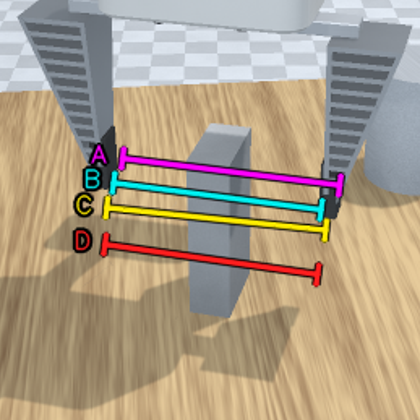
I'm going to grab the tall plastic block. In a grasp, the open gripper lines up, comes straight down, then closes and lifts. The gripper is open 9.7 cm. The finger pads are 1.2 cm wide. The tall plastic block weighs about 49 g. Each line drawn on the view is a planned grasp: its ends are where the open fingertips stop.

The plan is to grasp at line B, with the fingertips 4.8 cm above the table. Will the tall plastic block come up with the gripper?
Yes
